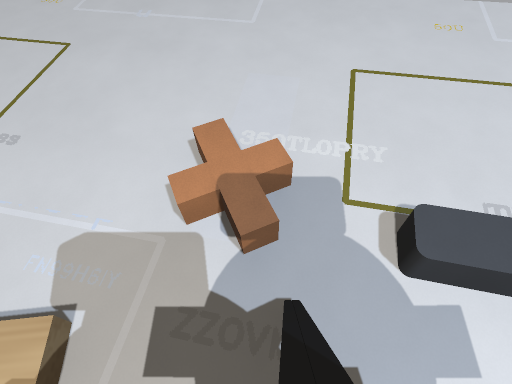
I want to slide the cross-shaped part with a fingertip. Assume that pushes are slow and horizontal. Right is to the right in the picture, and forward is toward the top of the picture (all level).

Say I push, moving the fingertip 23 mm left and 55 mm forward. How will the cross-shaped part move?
It slides along with almost no turn.

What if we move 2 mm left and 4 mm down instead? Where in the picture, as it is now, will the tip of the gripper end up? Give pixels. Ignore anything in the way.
(287, 307)
